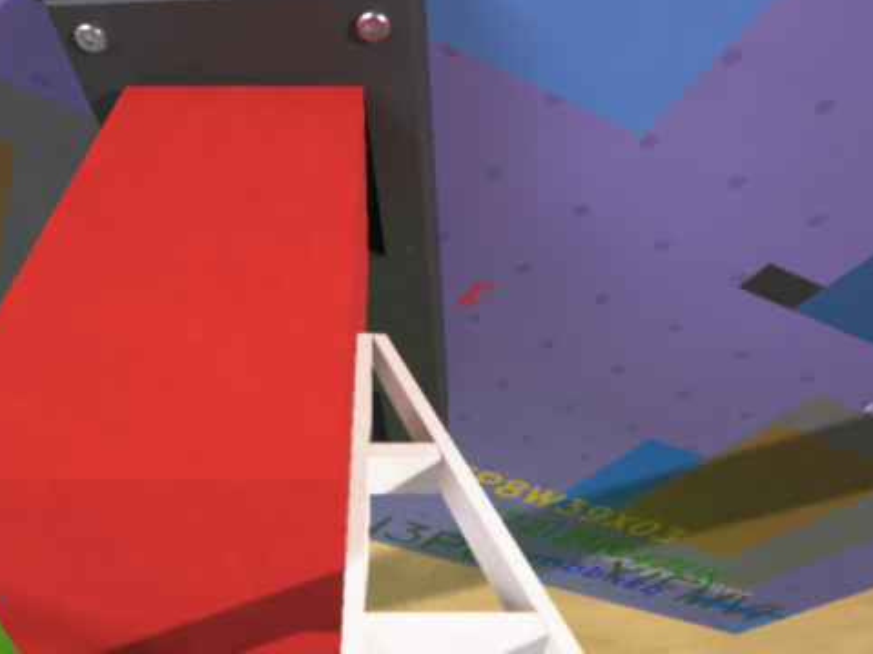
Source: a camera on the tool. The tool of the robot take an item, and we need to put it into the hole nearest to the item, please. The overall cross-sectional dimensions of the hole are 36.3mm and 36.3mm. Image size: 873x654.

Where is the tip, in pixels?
(257, 183)
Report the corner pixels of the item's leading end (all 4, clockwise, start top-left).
(125, 86), (363, 86), (368, 264), (168, 264)
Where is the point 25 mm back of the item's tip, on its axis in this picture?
(231, 291)
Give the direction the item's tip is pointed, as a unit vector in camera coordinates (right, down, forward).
[0.00, -0.61, 0.79]
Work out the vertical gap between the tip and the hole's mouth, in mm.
3.5
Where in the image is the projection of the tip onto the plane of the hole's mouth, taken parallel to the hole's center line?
(261, 168)
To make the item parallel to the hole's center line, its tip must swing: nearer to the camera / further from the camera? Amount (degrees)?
8 degrees nearer
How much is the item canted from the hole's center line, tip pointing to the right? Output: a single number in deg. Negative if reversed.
-1
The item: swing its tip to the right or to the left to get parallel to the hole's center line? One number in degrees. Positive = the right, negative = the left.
1
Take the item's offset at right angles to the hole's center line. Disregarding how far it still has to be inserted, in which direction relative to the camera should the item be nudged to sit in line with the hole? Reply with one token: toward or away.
away
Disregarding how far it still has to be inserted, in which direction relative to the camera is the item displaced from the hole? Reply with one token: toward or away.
toward
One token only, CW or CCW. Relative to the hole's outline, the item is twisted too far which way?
CW
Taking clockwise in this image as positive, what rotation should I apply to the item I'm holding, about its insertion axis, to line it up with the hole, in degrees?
-5°
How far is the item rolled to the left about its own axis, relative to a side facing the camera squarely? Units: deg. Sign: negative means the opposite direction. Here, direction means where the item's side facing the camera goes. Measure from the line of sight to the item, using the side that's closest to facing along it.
17
